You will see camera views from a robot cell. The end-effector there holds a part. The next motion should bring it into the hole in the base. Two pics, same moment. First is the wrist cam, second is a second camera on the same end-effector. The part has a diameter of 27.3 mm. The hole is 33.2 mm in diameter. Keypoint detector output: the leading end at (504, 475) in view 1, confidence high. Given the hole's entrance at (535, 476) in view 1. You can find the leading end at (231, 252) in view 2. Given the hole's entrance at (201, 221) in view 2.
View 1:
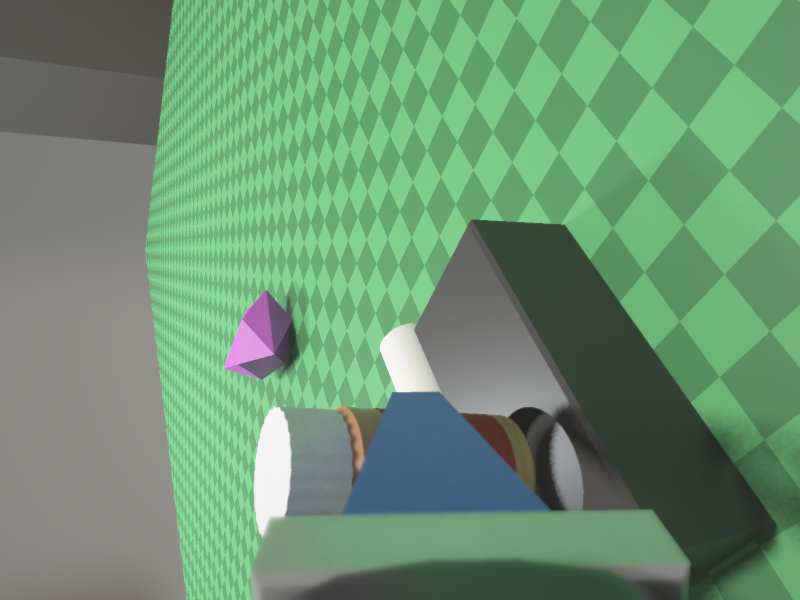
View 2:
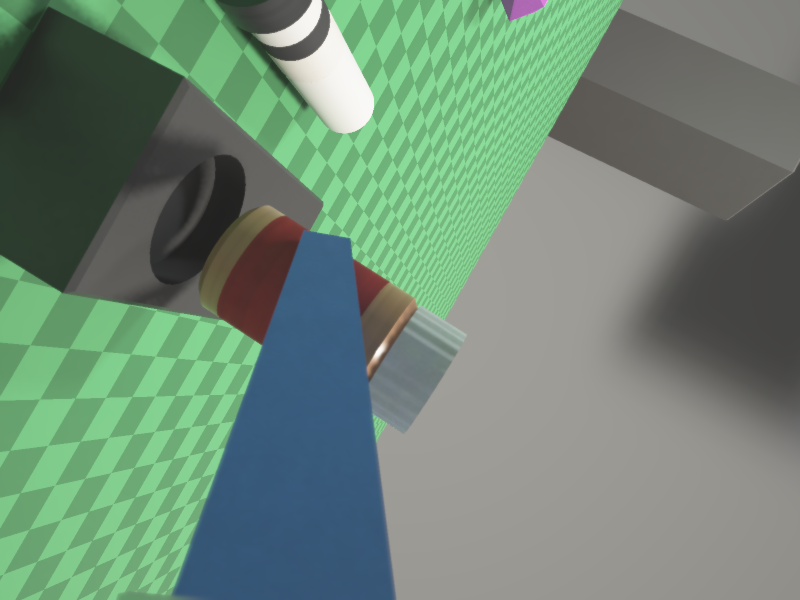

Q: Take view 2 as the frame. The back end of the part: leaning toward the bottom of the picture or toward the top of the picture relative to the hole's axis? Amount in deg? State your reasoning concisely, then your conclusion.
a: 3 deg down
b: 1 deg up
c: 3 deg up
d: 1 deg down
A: Leading end at (231, 252)
50 mm back along its center line: (417, 372)
If it were straight, that would be at (422, 360)
The difference has a component of 13.3 px toward the bottom of the picture
At about 4.6 px/mm, that's 13.3 / 4.6 = 2.9 mm
Its back end leans asin(2.9 / 50) = 3° that way, so its leading end points toward the top of the picture
Answer: a
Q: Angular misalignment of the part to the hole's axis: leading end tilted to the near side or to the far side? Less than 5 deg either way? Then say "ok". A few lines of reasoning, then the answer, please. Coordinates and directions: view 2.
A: If it were straight, the part would be seen about 65° from end-on
It's seen about 72° from end-on
Its back end leans 72 - 65 = 7° to the far side, so its leading end points to the near side
Answer: Near side
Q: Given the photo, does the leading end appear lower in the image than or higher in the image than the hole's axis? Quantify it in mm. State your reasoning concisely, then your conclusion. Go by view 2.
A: Leading end at (231, 252), hole at (201, 221)
Gap along the axis ≈ 10.2 mm
Pushed straight in, it lands at (195, 231)
Its miss has a component of 12.3 px toward the bottom of the picture
Scale that way ≈ 4.35 px/mm
Offset = 12.3 / 4.35 = 2.8 mm
Answer: Lower, 2.8 mm
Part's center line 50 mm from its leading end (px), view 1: (294, 473)
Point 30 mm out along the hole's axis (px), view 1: (425, 494)
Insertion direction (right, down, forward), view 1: [0.89, -0.01, 0.45]
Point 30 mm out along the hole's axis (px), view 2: (310, 282)
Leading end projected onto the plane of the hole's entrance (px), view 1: (540, 470)
